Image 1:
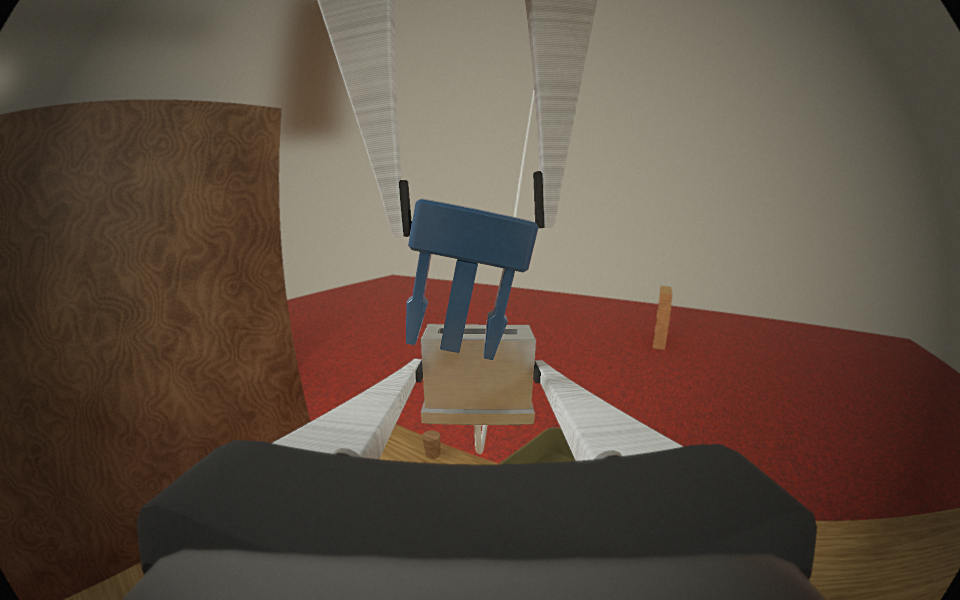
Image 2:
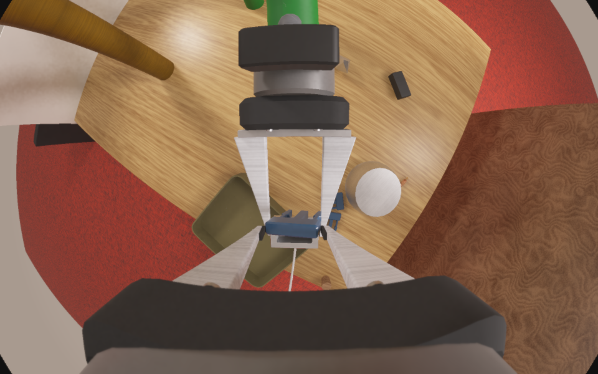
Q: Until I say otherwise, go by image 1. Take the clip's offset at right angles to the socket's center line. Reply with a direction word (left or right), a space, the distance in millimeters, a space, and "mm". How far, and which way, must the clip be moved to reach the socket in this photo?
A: right 9.6 mm
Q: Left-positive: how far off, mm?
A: 9.6 mm
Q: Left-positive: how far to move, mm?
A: -9.6 mm
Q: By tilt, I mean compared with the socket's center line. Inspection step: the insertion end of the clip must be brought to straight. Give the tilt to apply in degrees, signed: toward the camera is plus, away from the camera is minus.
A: 4°
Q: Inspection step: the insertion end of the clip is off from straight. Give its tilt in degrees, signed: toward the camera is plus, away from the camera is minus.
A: -4°
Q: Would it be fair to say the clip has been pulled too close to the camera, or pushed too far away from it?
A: pulled
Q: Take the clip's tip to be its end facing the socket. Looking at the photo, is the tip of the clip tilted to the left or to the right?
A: To the left.
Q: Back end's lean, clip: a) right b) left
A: a
